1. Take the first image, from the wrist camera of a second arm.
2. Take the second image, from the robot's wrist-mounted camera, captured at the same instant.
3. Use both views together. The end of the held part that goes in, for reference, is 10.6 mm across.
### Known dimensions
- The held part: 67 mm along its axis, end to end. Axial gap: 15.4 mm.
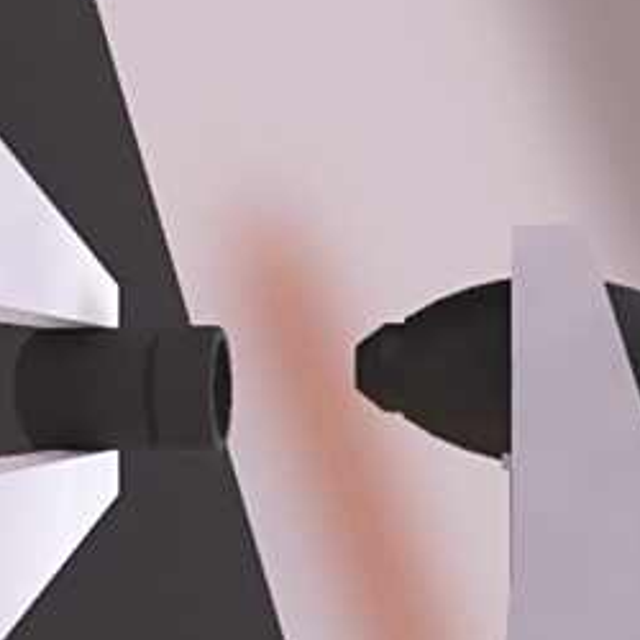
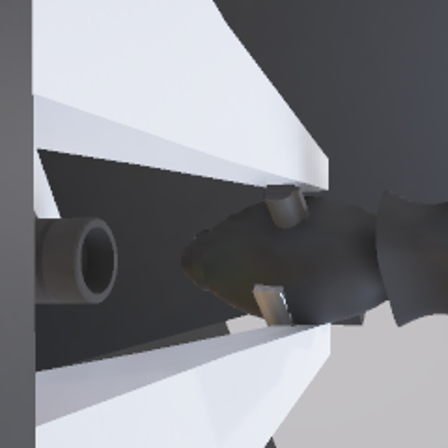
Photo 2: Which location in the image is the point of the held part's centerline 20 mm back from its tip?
(295, 260)
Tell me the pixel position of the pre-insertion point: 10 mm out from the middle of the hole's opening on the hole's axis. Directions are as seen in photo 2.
(149, 260)
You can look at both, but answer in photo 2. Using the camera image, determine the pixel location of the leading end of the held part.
(187, 260)
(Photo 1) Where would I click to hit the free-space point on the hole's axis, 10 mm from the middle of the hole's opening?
(307, 388)
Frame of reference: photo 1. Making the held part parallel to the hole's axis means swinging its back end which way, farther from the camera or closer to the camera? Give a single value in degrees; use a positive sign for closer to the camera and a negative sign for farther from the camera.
-1
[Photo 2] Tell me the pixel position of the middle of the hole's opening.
(98, 260)
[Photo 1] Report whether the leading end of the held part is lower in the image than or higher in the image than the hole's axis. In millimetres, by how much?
2.5 mm higher
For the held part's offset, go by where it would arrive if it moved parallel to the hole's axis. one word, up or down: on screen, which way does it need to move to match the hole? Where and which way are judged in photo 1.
down
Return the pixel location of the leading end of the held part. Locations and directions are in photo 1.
(356, 366)
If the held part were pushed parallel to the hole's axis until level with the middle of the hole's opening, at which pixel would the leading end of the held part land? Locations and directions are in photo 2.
(108, 260)
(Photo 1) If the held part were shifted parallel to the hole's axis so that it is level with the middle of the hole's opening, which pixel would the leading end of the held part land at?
(226, 367)
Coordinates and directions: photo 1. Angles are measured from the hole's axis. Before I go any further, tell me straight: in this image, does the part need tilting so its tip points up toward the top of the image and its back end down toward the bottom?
No
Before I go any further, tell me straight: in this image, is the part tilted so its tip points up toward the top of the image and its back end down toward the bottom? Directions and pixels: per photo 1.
Yes
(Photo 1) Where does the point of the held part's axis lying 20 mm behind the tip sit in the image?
(536, 370)
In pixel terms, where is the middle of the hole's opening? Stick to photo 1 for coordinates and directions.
(222, 388)
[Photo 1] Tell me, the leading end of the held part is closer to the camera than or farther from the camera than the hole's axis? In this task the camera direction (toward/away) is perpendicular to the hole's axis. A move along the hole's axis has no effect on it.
Farther
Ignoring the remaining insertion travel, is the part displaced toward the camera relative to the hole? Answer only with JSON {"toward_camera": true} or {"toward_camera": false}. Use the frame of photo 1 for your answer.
{"toward_camera": false}
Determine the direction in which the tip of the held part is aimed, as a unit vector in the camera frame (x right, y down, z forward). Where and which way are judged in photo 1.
[-0.95, -0.02, 0.30]
